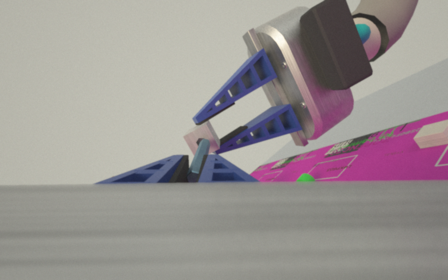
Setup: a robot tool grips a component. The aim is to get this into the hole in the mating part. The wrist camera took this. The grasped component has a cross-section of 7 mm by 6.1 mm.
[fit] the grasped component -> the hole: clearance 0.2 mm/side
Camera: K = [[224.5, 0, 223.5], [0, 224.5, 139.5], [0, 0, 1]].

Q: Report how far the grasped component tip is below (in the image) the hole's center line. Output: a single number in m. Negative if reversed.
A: -0.001

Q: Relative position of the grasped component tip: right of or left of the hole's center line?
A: right

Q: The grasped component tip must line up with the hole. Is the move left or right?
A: left
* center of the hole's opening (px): (201, 142)
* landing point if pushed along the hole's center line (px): (205, 141)

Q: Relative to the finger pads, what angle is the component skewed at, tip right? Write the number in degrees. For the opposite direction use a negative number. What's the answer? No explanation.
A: 0.0

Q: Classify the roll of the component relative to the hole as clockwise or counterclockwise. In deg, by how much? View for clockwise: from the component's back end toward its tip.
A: 12.9° clockwise
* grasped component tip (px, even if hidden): (205, 143)
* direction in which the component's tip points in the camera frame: [-0.01, -0.22, 0.97]
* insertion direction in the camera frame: [-0.01, -0.22, 0.97]
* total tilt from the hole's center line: 0.0°
